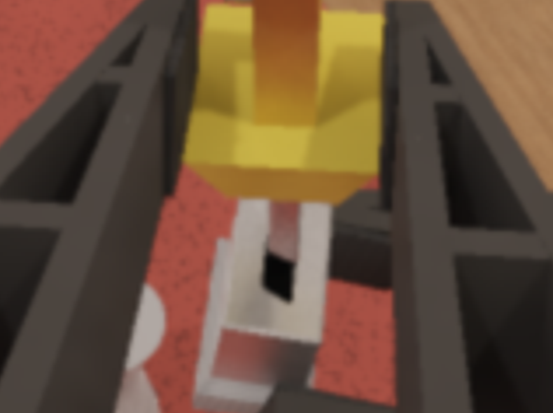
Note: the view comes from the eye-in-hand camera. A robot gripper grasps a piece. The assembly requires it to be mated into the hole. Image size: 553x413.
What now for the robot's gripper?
Swing the piece's rear end 9° right and 6° towards the camera, pivoting on its tip. Move the piece 1 mm right and 1 mm away from the camera. Then slide it straight in.
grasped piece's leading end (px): (285, 226)
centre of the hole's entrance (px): (280, 261)
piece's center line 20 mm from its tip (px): (287, 116)
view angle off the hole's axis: 28°
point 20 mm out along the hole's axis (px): (303, 180)
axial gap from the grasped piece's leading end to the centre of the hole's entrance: 11 mm
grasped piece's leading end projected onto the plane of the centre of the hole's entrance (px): (273, 269)
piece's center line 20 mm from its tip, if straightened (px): (311, 138)
